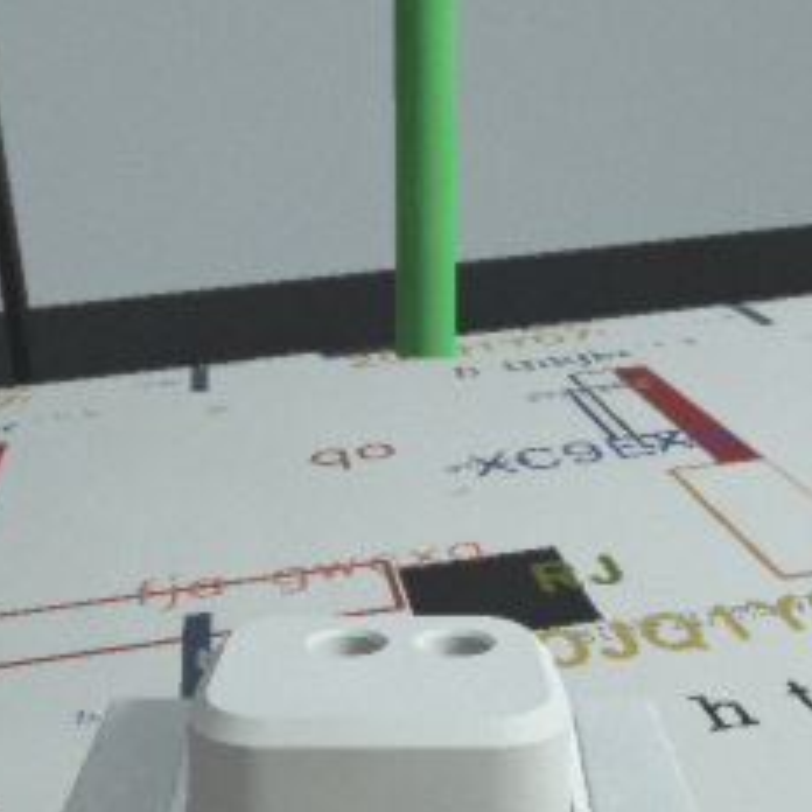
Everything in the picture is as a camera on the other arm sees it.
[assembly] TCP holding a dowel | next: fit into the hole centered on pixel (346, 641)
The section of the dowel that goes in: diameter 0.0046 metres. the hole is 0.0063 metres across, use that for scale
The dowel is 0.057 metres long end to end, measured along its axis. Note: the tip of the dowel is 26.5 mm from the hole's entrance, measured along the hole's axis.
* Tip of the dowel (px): [425, 356]
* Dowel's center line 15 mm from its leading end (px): [424, 163]
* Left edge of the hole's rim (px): [311, 641]
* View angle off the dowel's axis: 85°
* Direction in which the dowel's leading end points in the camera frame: [0.01, 1.00, 0.06]
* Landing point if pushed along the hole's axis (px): [424, 687]
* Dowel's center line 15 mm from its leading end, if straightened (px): [425, 163]
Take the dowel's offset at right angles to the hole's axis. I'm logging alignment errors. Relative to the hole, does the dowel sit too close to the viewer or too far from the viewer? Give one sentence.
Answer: It sits too close to the viewer.
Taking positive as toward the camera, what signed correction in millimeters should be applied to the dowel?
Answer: -10.8 mm
